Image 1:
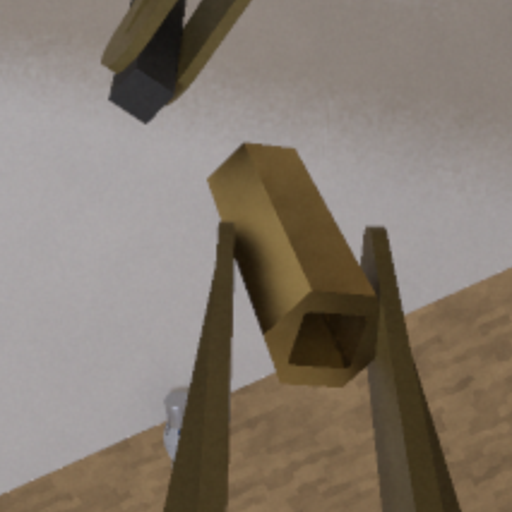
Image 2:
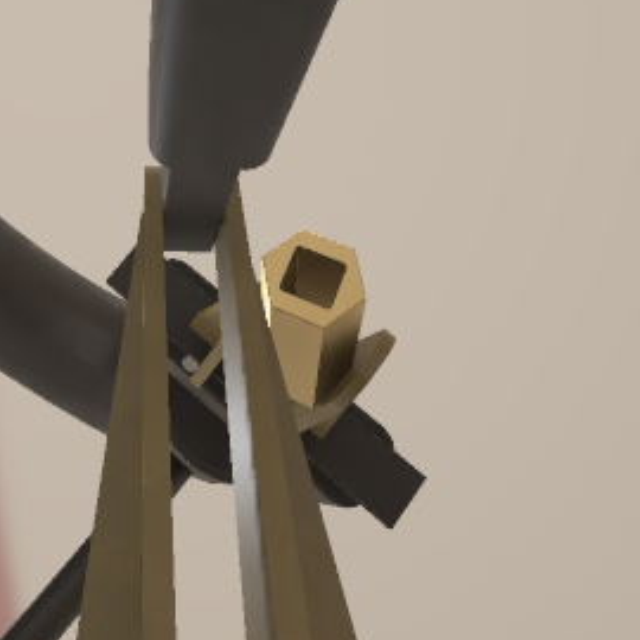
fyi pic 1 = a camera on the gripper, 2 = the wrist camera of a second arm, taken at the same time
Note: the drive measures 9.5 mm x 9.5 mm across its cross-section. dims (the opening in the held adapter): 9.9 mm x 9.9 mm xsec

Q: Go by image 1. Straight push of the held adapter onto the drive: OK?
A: No. Tilt the held adapter's tail end 13 deg left and 8 deg away from the camera, pivoting on its leading end. Turn it 25 deg clockwise, as seen from its tail end. Shift the held adapter 23.3 mm left and 8.7 mm toward the camera. Then guide it straight on.
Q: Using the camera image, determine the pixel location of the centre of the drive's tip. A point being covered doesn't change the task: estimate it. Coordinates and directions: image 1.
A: [141, 96]
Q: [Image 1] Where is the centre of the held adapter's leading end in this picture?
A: [257, 184]
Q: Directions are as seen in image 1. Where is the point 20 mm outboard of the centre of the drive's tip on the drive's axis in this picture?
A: [129, 160]
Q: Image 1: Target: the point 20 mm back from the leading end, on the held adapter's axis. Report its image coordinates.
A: [285, 246]
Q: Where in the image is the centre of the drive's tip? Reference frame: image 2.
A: [184, 224]
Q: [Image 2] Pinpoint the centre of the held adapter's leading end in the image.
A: [313, 276]
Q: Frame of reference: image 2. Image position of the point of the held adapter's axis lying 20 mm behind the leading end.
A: [308, 319]
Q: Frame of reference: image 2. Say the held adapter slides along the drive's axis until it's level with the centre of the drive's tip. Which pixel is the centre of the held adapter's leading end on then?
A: [325, 263]
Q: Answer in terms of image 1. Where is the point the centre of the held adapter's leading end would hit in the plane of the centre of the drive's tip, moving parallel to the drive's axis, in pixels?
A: [257, 143]
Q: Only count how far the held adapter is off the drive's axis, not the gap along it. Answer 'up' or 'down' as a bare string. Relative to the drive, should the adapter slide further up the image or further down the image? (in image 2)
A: up
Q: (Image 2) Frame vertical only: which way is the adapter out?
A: Toward the bottom
